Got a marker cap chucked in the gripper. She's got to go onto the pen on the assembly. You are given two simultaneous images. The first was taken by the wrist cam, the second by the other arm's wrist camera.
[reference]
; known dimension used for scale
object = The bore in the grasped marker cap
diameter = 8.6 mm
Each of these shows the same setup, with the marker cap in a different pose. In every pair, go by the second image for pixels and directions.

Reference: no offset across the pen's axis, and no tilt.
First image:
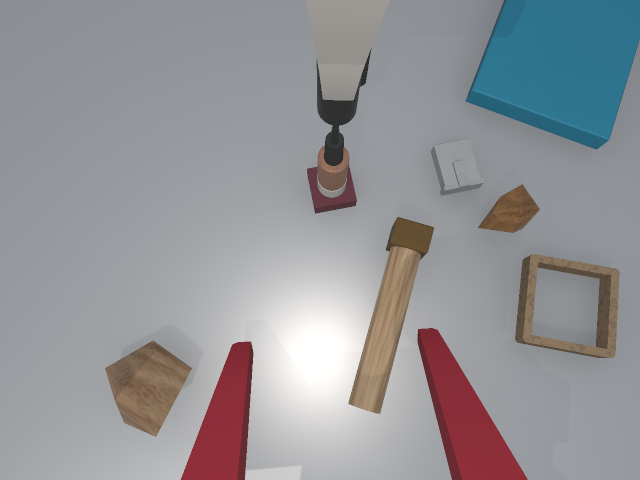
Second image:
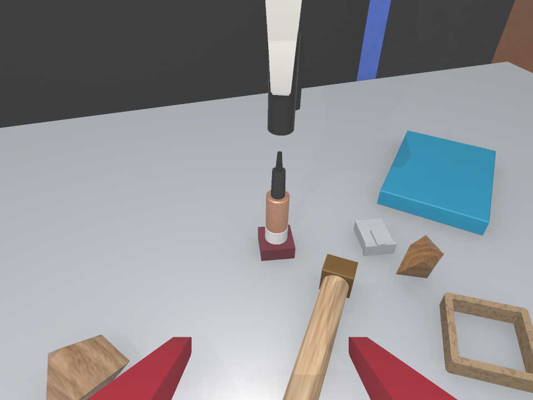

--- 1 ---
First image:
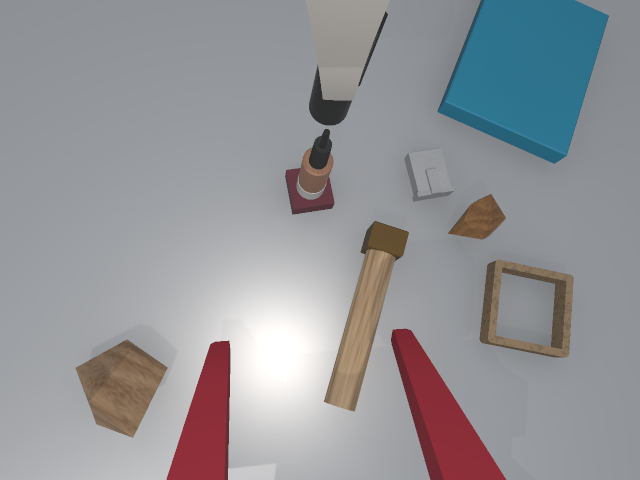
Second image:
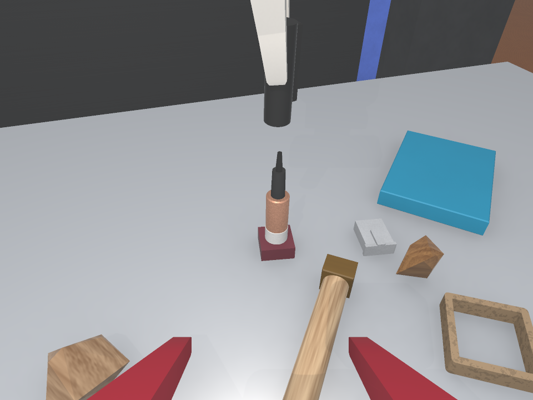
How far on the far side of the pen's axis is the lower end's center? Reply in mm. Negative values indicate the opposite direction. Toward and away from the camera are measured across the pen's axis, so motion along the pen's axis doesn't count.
0.0

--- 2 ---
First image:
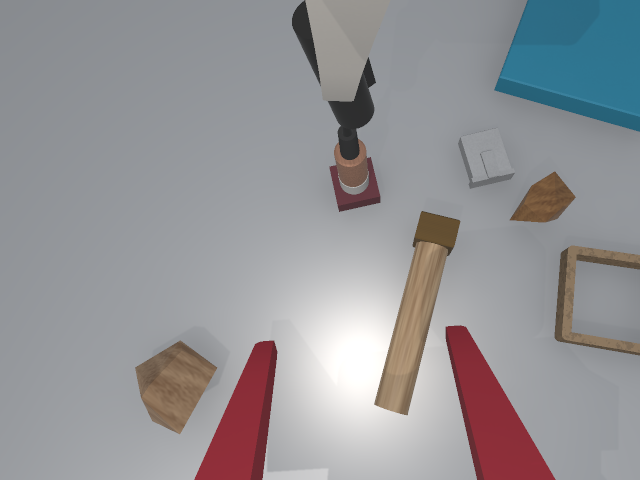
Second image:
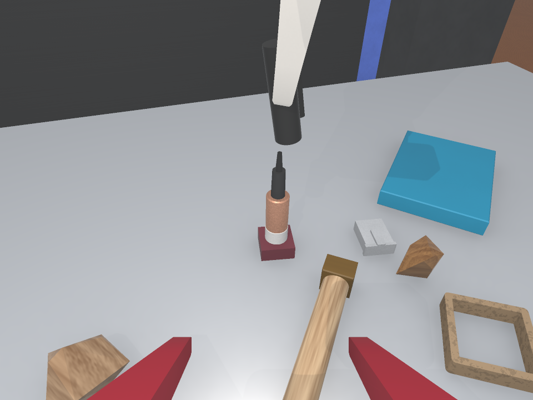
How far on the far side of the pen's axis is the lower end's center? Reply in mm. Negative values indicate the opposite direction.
-3.6
